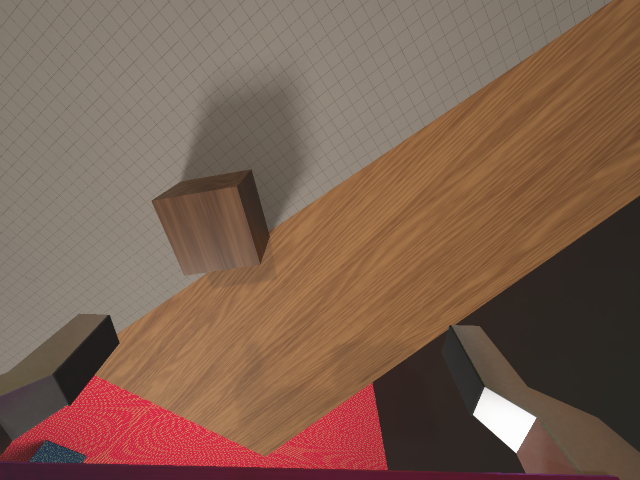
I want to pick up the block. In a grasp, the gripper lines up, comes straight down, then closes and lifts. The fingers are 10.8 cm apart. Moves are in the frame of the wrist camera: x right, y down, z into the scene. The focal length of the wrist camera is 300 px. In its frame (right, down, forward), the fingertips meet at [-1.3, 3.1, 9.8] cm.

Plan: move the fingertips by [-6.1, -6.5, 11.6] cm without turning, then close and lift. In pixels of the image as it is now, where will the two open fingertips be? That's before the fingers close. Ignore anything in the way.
[140, 190] and [292, 195]

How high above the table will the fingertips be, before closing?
1.9 cm

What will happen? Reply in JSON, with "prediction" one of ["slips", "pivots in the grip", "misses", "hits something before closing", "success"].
{"prediction": "success"}
